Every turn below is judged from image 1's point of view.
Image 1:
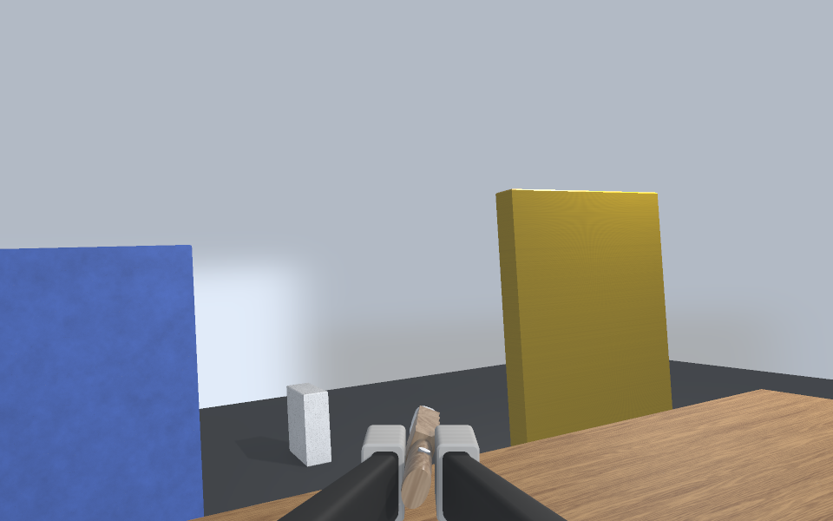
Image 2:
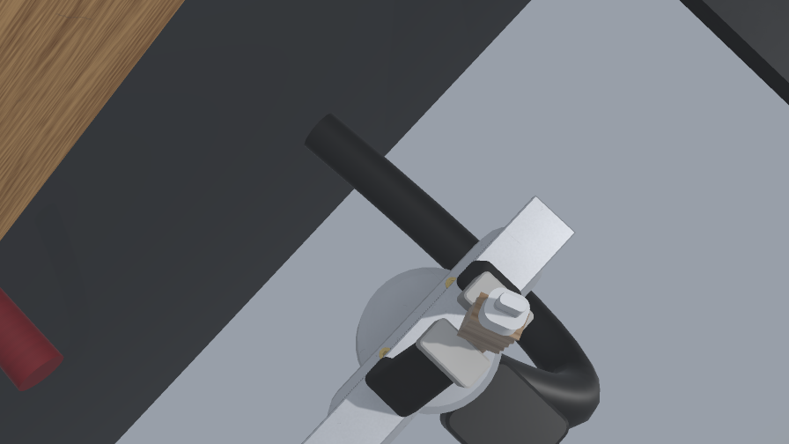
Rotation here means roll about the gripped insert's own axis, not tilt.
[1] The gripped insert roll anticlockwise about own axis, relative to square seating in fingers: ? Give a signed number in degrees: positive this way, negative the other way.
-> -19

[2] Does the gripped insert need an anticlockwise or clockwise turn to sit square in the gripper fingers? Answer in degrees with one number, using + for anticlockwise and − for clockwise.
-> 19
